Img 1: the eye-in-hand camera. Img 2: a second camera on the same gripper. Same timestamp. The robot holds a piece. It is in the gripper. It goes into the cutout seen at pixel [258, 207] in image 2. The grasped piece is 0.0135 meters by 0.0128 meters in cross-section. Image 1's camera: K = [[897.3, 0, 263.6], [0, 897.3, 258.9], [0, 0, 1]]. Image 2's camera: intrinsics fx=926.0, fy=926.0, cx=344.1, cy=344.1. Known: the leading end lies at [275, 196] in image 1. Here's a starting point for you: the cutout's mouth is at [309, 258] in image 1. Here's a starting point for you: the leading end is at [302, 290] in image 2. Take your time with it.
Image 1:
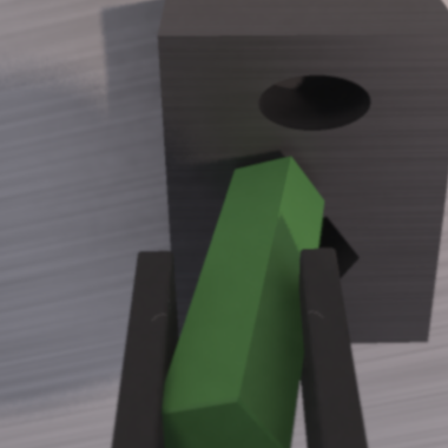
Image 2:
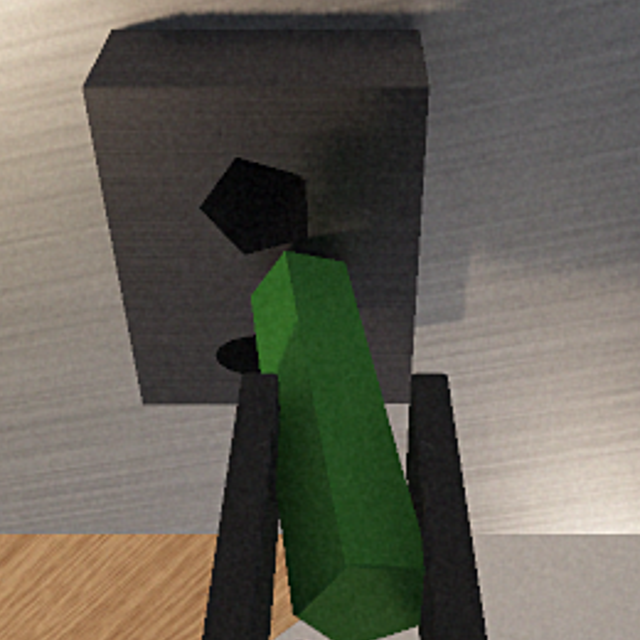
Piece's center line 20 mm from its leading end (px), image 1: [257, 272]
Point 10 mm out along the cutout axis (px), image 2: [252, 251]
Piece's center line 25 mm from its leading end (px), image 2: [328, 415]
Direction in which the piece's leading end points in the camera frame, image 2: [-0.15, -0.62, 0.77]
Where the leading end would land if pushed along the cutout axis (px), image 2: [303, 281]
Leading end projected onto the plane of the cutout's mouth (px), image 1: [274, 190]
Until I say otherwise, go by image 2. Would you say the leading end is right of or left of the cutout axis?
Right
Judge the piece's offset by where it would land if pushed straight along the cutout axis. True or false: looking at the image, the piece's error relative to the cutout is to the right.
True
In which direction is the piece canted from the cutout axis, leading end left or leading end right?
Left
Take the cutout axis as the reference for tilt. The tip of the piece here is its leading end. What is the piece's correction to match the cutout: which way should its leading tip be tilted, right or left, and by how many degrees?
Right, 9 degrees
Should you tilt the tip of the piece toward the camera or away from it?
toward
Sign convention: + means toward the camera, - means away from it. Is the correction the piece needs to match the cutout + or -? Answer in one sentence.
The correction is +.
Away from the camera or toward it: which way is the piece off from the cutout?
away
